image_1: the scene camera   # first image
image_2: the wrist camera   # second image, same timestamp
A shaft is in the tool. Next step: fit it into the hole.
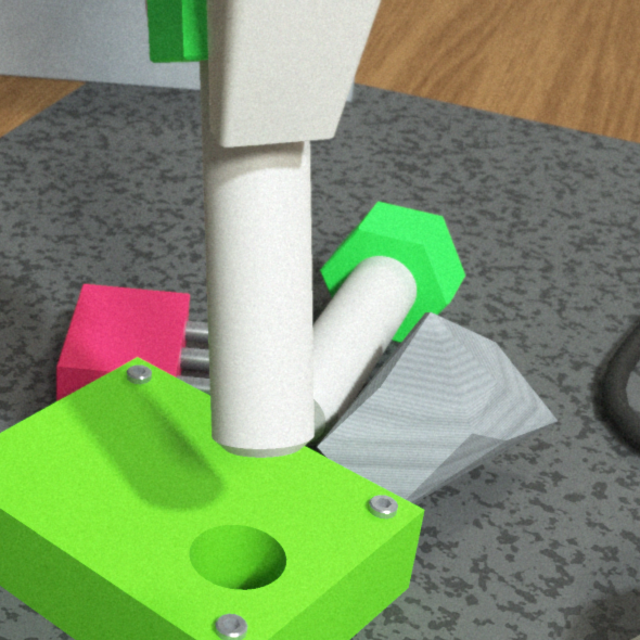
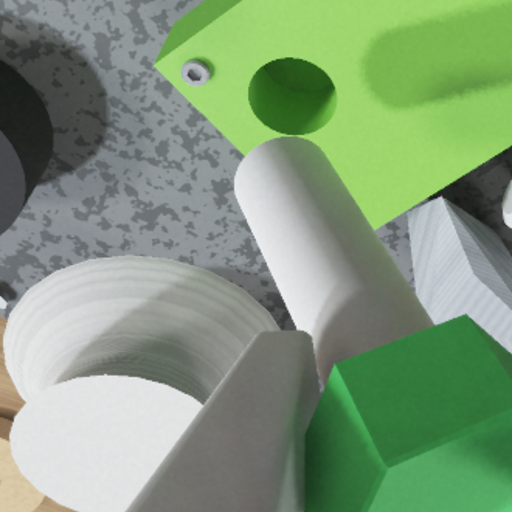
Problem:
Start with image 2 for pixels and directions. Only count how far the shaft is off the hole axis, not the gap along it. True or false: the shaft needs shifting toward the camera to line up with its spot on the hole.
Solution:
True
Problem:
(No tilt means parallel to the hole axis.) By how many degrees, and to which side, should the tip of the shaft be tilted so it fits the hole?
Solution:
20.8° to the right
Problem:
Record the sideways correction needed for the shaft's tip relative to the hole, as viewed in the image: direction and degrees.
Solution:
Right, 20.8°
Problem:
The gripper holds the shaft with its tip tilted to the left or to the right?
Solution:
The tip is tilted to the left.
